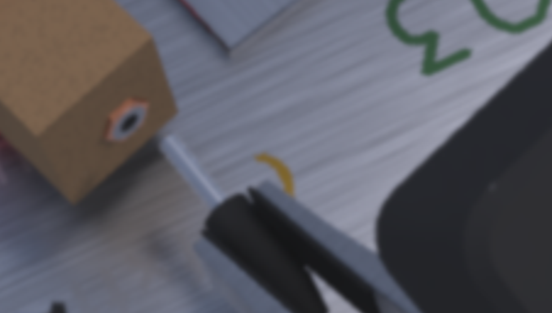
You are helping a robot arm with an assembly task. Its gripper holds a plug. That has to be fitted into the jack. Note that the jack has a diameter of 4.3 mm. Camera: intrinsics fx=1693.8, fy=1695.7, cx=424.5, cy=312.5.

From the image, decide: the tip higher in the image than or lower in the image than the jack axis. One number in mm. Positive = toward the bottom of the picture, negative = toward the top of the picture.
-3
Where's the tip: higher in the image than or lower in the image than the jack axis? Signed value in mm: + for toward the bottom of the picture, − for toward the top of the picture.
-3
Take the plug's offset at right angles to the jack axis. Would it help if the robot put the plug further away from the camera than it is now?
Yes
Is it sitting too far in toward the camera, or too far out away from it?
Too far in toward the camera
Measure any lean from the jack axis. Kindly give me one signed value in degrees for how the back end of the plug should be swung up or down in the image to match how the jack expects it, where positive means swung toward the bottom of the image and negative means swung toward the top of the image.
-6°
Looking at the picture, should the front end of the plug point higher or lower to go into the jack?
lower
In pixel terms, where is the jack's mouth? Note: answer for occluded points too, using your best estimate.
(129, 122)
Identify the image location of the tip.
(165, 138)
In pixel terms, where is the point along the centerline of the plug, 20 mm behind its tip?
(231, 218)
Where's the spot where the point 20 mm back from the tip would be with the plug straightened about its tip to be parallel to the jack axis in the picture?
(240, 210)
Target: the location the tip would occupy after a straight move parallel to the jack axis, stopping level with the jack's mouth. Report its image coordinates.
(134, 108)
